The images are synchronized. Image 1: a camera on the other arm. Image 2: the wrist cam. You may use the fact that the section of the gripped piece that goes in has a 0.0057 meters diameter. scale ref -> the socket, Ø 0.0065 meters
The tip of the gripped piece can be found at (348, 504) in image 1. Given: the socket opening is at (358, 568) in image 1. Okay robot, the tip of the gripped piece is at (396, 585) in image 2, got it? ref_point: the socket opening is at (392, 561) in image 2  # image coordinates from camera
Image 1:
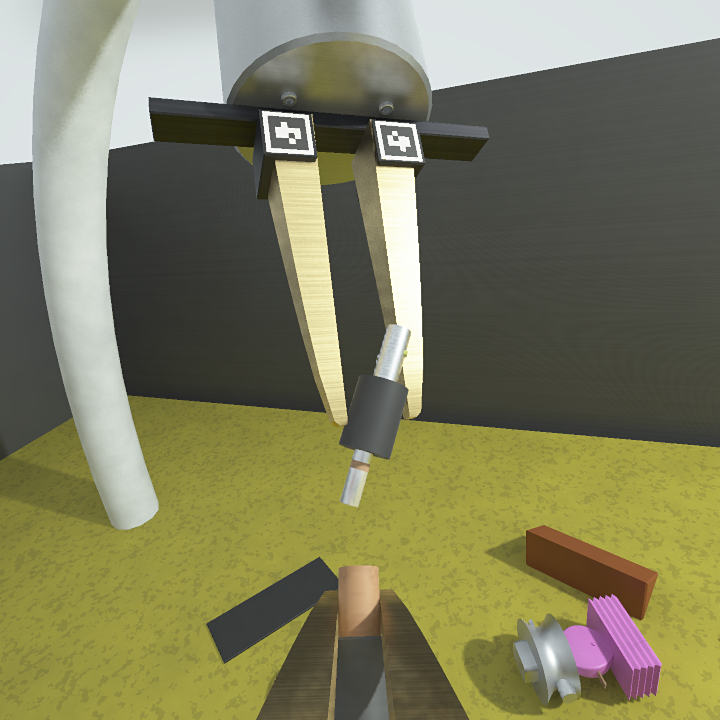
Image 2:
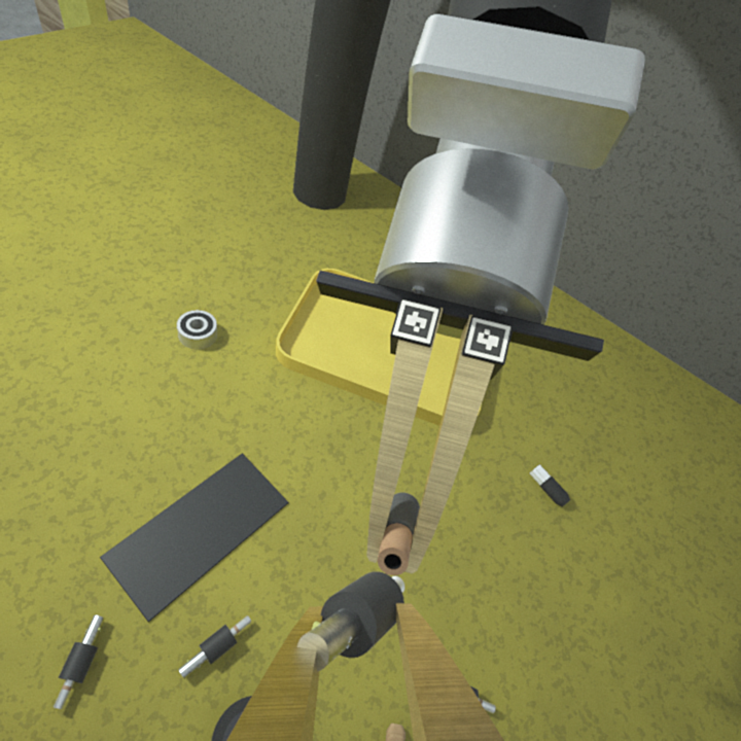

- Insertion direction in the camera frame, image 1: [0.02, 0.87, -0.50]
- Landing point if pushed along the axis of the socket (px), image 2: (401, 555)
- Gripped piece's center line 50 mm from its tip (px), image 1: (394, 347)

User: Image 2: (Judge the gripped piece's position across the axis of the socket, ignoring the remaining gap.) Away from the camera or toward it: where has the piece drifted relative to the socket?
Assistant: Toward it

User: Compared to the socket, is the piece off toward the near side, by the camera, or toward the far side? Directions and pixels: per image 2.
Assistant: Toward the near side, 3.2 mm.
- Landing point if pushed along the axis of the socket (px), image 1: (349, 566)

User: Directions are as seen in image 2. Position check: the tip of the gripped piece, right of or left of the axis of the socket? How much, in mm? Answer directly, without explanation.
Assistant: Right, 2.7 mm

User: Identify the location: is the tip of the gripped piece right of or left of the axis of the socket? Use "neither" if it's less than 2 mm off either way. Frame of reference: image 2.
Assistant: Right

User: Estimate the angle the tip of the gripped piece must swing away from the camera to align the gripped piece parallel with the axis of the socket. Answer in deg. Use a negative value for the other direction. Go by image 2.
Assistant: -17

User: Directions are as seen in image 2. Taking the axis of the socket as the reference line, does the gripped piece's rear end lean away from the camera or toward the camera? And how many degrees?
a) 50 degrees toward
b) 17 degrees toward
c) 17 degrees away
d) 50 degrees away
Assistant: b
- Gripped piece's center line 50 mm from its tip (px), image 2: (325, 642)
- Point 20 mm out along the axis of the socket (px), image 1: (357, 497)
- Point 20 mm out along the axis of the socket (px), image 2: (385, 597)

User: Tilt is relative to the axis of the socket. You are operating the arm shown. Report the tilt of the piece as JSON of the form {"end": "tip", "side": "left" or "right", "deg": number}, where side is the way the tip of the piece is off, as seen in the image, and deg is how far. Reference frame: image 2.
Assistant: {"end": "tip", "side": "right", "deg": 17}
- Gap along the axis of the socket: 17.0 mm
